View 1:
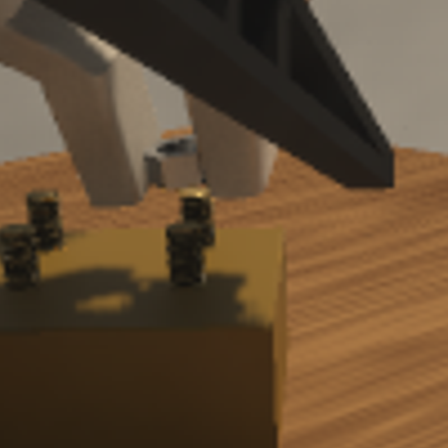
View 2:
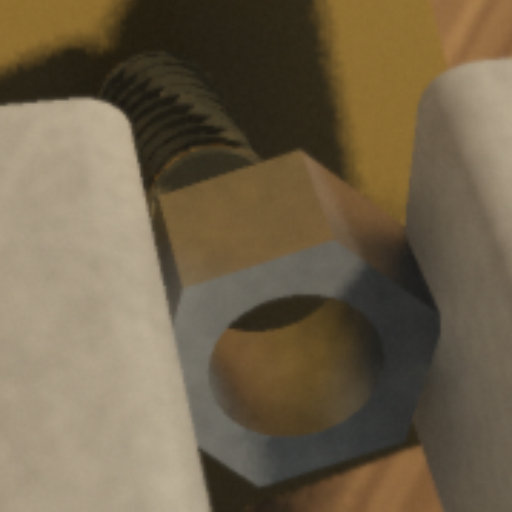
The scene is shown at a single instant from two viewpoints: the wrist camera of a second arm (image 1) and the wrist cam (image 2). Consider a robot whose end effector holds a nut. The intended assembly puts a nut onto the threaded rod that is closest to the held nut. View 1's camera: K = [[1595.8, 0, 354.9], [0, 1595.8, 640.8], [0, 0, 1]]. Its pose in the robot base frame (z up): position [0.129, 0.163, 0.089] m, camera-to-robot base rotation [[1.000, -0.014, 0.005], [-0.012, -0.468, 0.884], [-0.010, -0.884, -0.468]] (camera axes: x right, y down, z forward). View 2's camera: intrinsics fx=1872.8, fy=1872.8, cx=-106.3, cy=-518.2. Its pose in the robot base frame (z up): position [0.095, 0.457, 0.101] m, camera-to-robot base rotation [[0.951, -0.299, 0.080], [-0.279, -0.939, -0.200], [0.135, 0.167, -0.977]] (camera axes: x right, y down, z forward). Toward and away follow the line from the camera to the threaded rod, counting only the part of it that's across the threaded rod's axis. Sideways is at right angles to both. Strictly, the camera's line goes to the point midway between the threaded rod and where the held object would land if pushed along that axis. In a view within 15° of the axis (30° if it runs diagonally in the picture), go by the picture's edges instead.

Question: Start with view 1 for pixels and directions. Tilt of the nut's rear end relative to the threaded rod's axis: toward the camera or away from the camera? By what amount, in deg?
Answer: Toward, 6 degrees

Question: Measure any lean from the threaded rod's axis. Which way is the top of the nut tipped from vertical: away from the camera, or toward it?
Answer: toward

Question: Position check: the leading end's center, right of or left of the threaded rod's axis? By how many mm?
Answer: Right, 1 mm

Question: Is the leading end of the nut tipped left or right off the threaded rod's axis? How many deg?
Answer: Right, 8 degrees

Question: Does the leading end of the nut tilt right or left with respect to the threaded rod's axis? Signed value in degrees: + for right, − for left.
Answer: +8

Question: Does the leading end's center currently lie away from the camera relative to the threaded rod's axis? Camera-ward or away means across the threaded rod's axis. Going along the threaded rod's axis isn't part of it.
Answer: Yes

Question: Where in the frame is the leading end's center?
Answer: (184, 179)

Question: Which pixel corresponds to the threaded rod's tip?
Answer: (183, 225)

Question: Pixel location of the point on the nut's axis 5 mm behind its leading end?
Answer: (178, 147)

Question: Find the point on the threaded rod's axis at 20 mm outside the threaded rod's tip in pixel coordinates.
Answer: (175, 89)

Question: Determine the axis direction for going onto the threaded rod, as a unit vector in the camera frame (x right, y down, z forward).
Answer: [0.01, 0.88, 0.47]

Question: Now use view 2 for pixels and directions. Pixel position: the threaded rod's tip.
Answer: (212, 212)

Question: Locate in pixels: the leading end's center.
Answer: (262, 265)

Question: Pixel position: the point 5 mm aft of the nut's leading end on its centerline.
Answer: (295, 364)

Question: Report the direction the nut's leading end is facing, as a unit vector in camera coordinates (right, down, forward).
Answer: [-0.05, -0.31, 0.95]

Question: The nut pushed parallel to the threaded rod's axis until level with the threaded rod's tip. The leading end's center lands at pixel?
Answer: (210, 173)

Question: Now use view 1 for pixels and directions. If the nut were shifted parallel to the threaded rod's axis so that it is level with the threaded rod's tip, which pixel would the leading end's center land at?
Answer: (187, 223)
